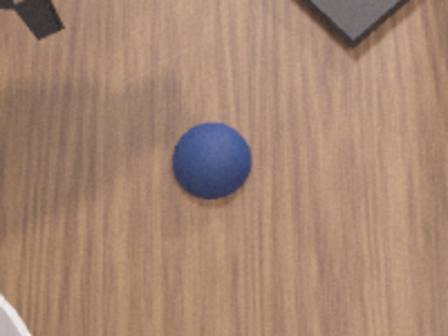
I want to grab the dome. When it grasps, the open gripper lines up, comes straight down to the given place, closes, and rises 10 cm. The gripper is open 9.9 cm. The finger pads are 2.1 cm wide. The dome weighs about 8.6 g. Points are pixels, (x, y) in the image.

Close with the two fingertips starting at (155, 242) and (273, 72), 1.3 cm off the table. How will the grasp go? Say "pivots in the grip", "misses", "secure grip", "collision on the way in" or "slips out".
slips out
